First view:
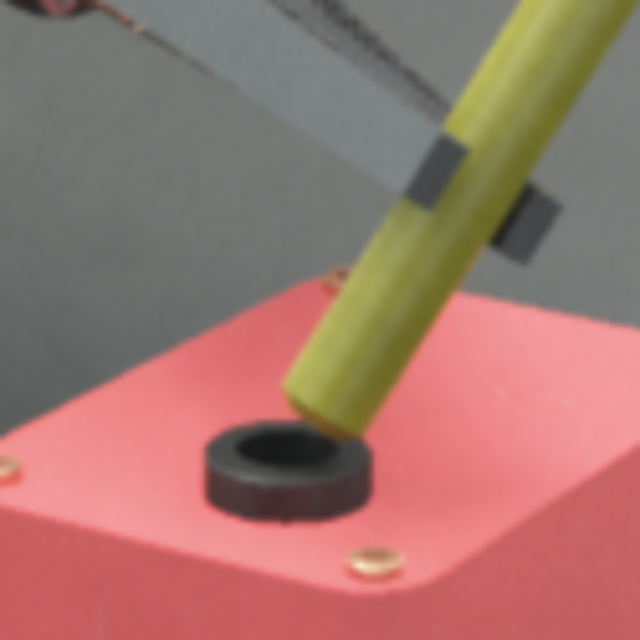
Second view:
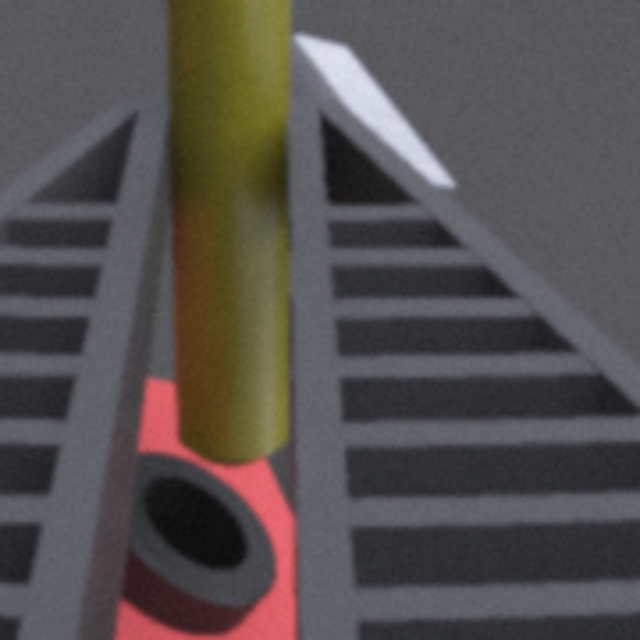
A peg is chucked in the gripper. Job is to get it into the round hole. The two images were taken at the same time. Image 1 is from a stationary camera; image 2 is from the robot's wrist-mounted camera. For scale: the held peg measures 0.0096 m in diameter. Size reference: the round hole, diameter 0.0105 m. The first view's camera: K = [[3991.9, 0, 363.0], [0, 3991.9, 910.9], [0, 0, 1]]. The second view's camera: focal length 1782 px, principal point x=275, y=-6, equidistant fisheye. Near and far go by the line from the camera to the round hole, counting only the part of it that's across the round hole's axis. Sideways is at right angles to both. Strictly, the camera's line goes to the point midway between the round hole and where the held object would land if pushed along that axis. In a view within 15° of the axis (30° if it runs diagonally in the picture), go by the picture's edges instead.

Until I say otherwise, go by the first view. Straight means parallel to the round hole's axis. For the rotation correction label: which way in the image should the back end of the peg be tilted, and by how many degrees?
Left, 32°
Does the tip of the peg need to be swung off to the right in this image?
Yes.
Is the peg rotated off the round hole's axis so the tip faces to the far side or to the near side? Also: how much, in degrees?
13° to the near side
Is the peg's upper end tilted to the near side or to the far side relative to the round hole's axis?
Far side
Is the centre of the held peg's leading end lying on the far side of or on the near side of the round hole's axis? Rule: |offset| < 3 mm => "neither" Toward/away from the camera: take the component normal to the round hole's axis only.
Near side
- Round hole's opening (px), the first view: x=287, y=448
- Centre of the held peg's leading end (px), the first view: x=315, y=423
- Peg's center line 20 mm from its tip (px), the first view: x=425, y=248
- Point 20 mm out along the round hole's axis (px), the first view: x=287, y=255
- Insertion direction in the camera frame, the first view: [-0.01, 0.88, 0.47]
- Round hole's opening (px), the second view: x=196, y=523
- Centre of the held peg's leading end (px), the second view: x=232, y=447
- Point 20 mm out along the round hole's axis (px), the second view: x=331, y=362
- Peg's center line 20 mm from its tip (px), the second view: x=229, y=235
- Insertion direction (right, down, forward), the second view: [-0.55, 0.77, 0.33]
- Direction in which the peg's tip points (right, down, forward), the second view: [0.00, 0.96, 0.28]
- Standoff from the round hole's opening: 4.7 mm
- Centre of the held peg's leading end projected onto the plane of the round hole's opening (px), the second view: x=203, y=482
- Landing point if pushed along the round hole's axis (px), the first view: x=315, y=468
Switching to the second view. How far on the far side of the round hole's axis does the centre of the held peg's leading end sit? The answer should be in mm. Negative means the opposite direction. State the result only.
+5.6
